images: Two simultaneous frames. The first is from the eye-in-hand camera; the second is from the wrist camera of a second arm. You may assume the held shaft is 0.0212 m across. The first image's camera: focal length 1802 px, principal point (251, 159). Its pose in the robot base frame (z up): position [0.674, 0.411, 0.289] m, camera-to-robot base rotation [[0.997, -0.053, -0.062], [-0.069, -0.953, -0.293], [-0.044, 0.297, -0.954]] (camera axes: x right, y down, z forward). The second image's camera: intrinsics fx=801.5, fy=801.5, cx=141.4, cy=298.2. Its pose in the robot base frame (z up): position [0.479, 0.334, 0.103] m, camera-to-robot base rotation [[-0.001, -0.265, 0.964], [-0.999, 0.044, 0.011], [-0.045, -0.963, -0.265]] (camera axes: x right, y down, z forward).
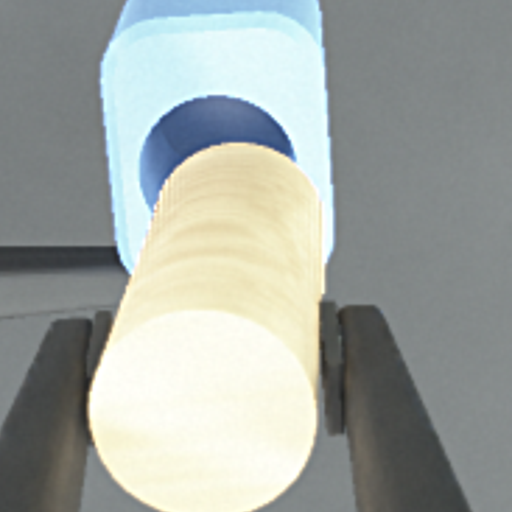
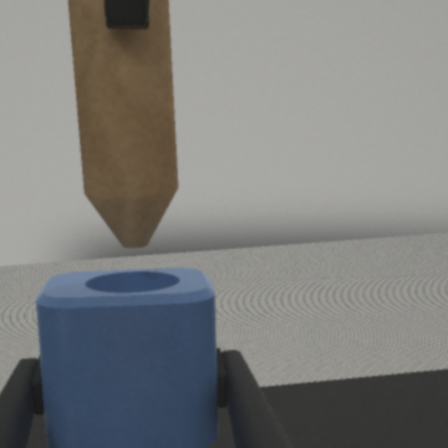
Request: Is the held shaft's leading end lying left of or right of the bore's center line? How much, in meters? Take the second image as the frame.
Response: 0.0010 m right

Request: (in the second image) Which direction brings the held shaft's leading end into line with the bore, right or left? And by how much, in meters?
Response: 0.0010 m left
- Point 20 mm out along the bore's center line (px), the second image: (128, 192)
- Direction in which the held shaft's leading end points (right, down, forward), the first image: [0.06, -0.28, 0.96]

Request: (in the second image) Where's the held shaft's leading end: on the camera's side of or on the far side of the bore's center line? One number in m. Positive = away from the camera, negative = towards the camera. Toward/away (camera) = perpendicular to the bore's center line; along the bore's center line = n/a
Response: +0.0039

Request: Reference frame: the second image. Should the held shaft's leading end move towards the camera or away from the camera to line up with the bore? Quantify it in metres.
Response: 0.0039 m towards
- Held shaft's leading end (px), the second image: (135, 245)
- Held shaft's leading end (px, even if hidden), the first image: (245, 194)
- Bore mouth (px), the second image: (132, 281)
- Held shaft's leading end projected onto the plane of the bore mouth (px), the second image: (136, 277)

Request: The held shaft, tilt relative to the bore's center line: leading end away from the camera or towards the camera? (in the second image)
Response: Away

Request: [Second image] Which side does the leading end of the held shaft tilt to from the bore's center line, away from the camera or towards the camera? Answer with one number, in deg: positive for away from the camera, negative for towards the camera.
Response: +2
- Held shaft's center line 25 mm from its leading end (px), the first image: (233, 258)
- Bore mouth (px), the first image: (217, 172)

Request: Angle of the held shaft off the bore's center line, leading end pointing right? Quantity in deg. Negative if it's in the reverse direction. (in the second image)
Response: +1
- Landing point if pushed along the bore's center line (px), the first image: (247, 177)
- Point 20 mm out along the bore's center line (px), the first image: (211, 221)
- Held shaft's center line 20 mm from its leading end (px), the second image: (129, 157)
